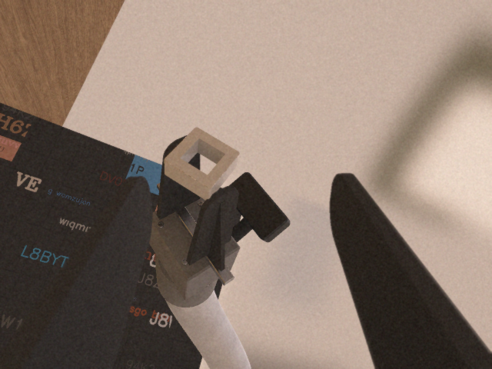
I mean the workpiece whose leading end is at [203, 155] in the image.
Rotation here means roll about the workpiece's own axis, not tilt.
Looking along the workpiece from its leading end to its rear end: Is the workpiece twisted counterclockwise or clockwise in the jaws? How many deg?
23° counterclockwise

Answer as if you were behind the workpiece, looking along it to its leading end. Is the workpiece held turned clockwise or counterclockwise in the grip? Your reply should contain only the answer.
Clockwise

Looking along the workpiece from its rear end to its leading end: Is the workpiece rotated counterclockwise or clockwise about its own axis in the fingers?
Clockwise
